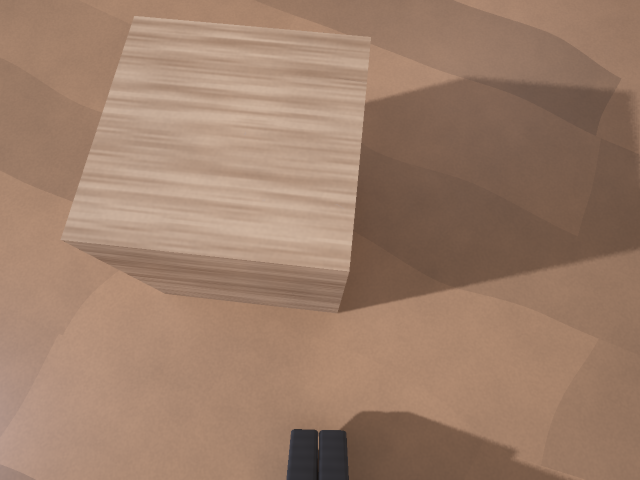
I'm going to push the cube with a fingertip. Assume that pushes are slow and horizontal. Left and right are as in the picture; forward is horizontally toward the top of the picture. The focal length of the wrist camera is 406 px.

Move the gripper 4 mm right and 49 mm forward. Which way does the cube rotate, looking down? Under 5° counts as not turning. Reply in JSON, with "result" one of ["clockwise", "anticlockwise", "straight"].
{"result": "anticlockwise"}

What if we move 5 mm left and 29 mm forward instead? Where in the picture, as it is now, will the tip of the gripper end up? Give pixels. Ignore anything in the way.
(301, 334)
